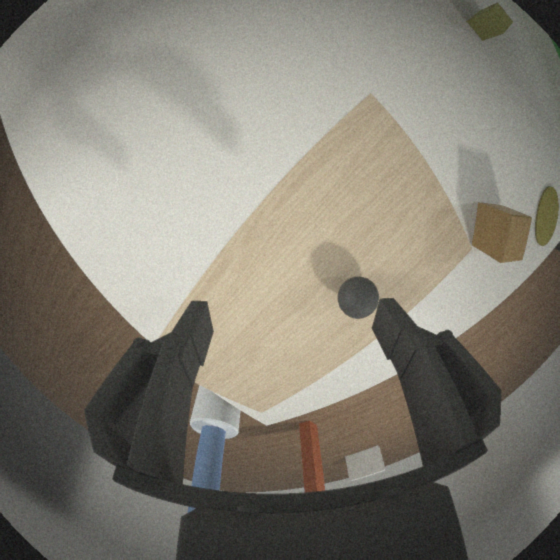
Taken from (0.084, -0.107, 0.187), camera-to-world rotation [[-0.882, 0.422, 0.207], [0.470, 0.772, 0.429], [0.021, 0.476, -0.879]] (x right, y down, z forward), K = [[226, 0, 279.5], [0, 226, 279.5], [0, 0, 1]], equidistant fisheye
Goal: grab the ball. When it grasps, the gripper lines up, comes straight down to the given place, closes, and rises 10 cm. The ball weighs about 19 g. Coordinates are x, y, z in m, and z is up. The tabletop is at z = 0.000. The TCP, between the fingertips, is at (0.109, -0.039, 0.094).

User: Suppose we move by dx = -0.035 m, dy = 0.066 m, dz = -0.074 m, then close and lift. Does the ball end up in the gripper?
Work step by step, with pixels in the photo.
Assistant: Open fingertips: (306, 303) and (394, 300)
Their height above the table: 0.021 m
Way in: clear.
The fingers overlap it by 0.019 m from their tips.
Width at the pads: 0.039 m
Once gripped, the pads press on it about 10° from head-on.
Weight: about 19 g
Center of mass: (358, 297), 0.004 m horizontally from the middle of where it's gripped
The pads can hold that.
Answer: Yes

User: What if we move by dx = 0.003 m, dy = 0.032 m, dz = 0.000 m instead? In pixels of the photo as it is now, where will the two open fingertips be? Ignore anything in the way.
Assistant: (240, 355) and (381, 349)

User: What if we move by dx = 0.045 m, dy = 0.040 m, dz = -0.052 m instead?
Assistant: (213, 331) and (315, 331)
